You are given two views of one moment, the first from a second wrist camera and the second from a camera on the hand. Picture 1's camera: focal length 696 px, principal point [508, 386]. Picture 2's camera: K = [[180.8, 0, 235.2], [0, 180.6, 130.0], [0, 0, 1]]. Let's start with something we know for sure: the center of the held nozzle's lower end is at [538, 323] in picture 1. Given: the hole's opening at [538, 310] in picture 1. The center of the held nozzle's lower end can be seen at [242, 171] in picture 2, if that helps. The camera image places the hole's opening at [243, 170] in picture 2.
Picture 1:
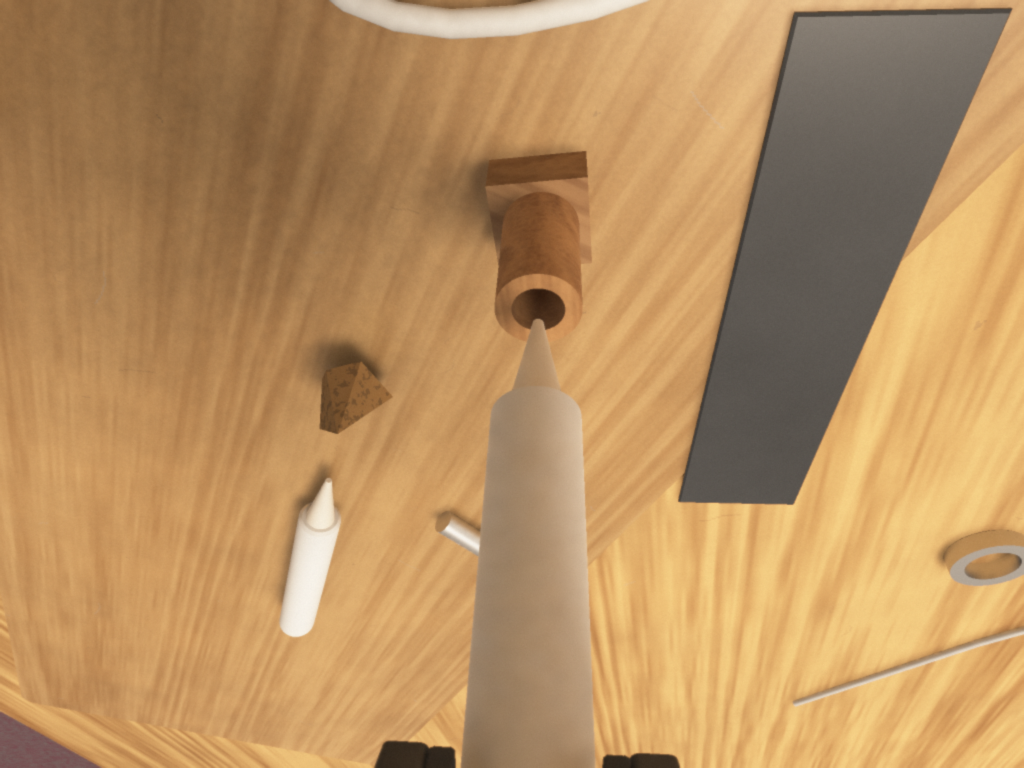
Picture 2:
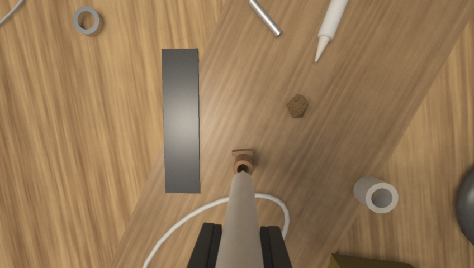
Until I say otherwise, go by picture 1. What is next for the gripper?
It's lined up and straight, so slide it straight in.
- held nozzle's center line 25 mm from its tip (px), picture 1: [535, 435]
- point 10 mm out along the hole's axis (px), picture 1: [537, 349]
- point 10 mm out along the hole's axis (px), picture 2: [242, 174]
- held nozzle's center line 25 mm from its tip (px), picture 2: [242, 184]
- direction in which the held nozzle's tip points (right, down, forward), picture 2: [0.05, -0.08, 1.00]
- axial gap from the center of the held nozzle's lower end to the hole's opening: 3.7 mm
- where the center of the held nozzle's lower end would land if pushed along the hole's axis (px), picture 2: [243, 170]
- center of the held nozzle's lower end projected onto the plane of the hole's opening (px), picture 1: [538, 309]
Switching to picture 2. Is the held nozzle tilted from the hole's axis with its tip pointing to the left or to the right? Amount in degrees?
0°
